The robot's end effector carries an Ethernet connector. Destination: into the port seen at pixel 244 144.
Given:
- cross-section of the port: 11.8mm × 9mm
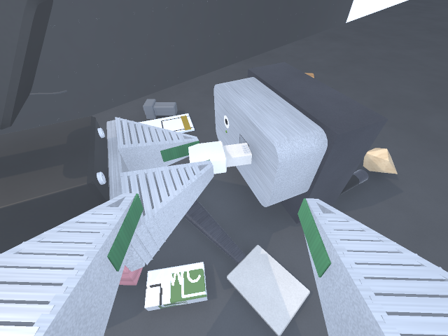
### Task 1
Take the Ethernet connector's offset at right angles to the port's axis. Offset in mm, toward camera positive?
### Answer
9.4 mm

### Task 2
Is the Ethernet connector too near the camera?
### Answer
Yes

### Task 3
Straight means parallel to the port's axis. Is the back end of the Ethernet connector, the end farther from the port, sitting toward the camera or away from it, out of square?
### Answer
Away from it

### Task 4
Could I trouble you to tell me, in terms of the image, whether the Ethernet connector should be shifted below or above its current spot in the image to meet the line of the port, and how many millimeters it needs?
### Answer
Above, 6.2 mm

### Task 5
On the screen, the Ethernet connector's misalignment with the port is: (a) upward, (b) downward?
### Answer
(b) downward

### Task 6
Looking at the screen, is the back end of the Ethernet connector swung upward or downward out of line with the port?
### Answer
upward

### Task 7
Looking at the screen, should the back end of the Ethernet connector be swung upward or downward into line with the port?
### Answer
downward
